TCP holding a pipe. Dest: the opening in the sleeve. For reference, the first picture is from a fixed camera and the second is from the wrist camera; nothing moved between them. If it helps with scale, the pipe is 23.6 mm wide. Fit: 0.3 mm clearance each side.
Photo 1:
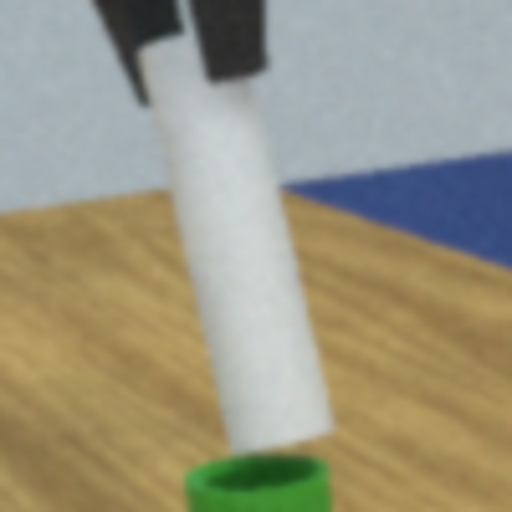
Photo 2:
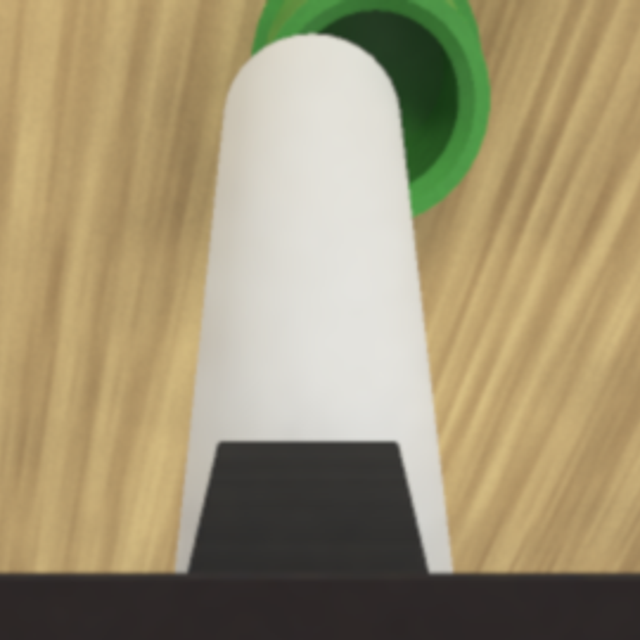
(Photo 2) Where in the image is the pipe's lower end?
(311, 125)
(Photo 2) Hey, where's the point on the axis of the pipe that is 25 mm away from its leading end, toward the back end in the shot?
(312, 227)
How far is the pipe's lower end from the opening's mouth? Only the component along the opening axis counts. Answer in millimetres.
5.3 mm
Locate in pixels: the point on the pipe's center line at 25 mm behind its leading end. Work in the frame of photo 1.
(257, 332)
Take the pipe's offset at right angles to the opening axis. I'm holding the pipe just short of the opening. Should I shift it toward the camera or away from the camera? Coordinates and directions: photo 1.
I should shift it toward the camera.
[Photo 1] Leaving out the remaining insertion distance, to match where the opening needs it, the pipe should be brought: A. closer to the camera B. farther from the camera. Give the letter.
A
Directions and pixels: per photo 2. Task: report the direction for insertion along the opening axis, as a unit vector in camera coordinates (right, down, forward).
[0.01, -0.59, 0.81]
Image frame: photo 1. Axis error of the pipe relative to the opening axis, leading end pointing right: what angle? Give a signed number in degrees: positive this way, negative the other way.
8
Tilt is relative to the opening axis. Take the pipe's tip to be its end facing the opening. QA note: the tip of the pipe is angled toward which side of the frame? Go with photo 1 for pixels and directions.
Right
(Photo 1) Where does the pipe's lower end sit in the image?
(283, 440)
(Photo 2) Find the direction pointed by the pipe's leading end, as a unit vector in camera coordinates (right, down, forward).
[0.00, -0.76, 0.65]
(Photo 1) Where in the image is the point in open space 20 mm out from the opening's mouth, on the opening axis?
(248, 385)
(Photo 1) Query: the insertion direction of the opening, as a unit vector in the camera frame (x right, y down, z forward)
[0.11, 0.98, 0.18]
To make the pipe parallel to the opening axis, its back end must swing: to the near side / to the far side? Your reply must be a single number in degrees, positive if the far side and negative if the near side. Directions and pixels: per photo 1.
-11
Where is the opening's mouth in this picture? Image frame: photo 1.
(256, 472)
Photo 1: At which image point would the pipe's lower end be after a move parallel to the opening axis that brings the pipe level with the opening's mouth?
(285, 463)
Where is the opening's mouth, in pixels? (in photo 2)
(373, 109)
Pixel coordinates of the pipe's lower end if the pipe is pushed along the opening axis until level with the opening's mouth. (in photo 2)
(311, 115)
